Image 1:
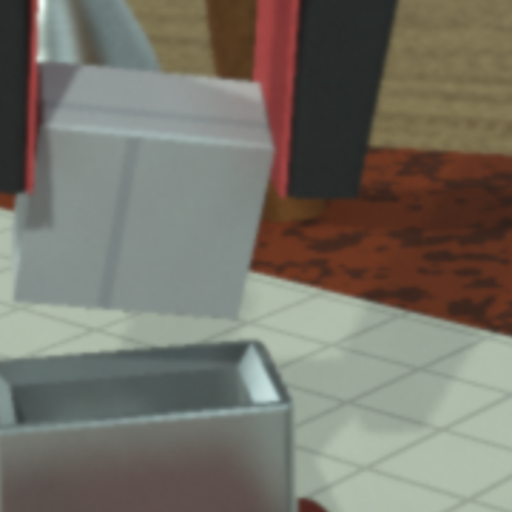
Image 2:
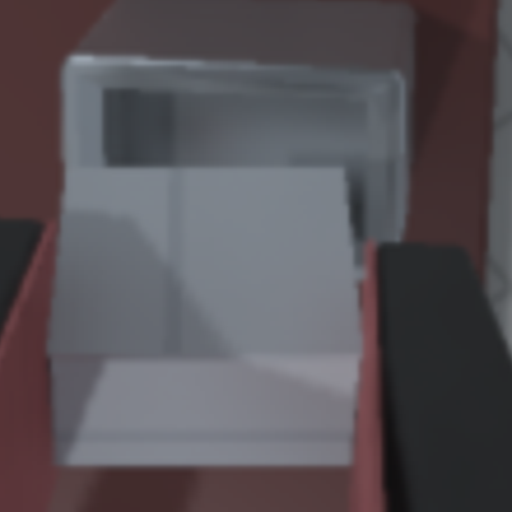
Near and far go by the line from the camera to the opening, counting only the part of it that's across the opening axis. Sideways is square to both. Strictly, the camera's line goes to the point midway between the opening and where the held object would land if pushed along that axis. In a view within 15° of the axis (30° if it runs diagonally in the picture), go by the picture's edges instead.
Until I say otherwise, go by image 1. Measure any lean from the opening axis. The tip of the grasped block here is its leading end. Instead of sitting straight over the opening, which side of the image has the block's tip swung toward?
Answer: Left

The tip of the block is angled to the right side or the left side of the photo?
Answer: It is angled to the left side.

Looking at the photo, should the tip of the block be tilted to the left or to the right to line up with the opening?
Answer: To the right.

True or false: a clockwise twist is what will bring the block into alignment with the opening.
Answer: False

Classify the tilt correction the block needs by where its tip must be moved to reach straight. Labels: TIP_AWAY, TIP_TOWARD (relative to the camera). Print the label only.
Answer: TIP_TOWARD

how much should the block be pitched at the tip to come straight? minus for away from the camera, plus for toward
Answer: +18°
